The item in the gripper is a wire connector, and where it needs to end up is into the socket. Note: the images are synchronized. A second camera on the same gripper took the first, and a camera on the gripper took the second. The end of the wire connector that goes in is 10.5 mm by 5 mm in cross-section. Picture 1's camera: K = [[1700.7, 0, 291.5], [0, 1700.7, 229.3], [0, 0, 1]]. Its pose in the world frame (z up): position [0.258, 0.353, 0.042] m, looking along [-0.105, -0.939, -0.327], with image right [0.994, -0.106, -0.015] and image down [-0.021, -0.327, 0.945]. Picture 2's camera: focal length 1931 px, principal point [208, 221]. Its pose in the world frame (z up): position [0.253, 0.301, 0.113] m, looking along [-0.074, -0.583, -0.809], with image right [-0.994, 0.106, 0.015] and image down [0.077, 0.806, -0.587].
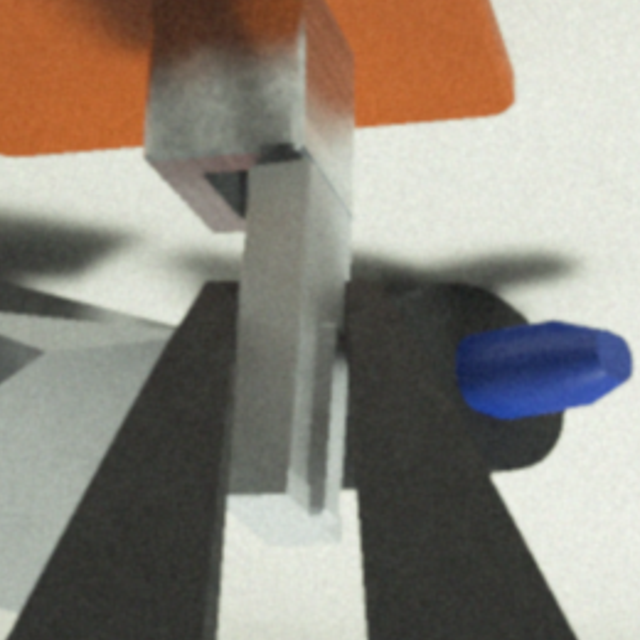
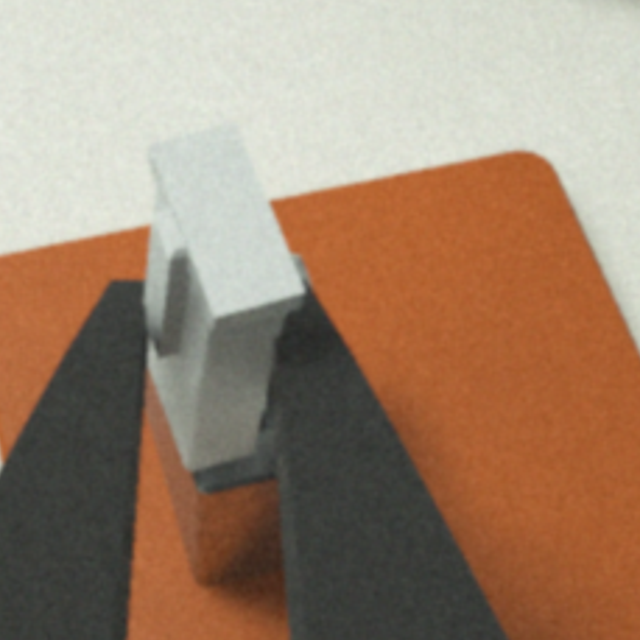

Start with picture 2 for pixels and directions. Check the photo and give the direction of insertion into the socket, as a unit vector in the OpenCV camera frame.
[-0.01, 0.59, 0.81]
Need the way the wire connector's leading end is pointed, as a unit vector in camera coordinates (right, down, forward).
[-0.07, 0.48, 0.87]
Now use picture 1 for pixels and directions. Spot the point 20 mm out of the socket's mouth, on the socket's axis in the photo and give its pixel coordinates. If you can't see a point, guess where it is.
[247, 445]
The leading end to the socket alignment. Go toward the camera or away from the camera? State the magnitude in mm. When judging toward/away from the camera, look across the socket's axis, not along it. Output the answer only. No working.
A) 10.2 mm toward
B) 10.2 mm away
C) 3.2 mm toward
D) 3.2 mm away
D
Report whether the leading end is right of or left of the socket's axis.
Right
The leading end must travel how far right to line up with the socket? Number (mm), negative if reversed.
-3.9
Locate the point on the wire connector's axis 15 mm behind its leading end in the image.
[289, 373]
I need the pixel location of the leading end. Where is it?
[303, 191]
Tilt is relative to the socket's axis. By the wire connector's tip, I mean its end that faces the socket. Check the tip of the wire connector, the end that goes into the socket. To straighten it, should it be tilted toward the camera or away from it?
Toward the camera
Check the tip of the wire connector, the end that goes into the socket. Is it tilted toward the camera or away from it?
Away from it
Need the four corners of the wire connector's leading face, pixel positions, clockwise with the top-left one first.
[249, 162], [312, 156], [354, 218], [294, 224]
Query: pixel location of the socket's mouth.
[253, 194]
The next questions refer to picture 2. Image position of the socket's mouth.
[251, 365]
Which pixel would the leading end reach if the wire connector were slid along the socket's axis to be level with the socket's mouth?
[196, 403]
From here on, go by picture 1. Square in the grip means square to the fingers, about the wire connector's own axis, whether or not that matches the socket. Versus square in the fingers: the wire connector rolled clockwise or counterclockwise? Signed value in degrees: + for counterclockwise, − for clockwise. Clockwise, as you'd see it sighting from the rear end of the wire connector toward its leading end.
+19.1
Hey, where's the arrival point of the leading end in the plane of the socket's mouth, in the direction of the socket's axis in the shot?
[303, 181]
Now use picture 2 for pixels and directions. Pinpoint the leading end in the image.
[196, 397]
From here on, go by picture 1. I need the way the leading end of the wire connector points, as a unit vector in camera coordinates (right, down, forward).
[0.07, -0.90, 0.44]
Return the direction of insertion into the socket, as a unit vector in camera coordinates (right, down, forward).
[0.01, -0.94, 0.33]
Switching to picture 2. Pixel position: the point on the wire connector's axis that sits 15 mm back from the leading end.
[211, 301]
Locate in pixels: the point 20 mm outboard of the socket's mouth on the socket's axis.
[261, 198]
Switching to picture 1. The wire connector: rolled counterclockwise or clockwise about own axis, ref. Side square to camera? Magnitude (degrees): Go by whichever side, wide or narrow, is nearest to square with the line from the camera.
Counterclockwise, 20.8 deg
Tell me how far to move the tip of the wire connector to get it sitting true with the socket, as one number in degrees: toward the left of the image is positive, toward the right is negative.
3.3°
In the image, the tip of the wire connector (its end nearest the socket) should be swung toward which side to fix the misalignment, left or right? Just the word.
left
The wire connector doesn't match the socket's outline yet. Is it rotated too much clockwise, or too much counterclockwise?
It's rotated too much counterclockwise.
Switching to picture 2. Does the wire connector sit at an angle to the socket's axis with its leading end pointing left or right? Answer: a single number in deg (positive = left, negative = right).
+3.5
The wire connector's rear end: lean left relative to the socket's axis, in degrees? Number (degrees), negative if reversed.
-3.5
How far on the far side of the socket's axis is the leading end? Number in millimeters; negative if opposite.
-3.3
